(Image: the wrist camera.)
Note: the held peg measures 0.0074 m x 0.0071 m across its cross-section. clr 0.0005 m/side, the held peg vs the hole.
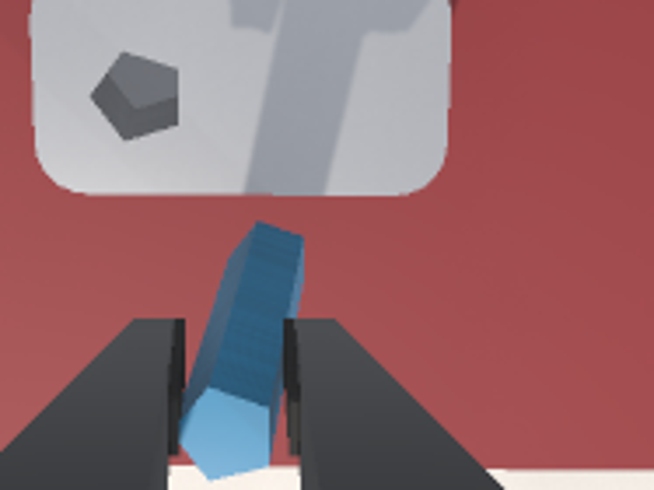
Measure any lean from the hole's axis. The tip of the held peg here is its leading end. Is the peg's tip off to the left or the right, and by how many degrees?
The right, 5°
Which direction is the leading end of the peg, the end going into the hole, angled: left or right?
right
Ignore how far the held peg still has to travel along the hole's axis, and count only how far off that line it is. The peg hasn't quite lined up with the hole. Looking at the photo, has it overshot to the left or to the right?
It has overshot to the right.
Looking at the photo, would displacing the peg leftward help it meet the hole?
Yes
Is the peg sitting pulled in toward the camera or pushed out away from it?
Pushed out away from the camera, 13 mm.
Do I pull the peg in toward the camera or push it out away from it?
Pull it in toward the camera, 13 mm.
